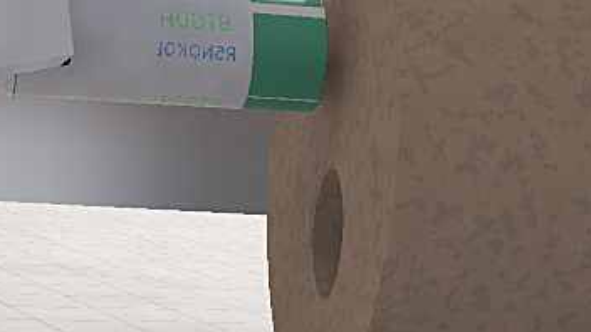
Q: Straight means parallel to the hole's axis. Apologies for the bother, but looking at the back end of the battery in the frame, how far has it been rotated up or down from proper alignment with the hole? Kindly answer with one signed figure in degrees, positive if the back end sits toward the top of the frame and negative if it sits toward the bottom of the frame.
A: -2°

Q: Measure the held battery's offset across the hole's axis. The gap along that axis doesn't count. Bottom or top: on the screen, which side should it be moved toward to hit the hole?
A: bottom
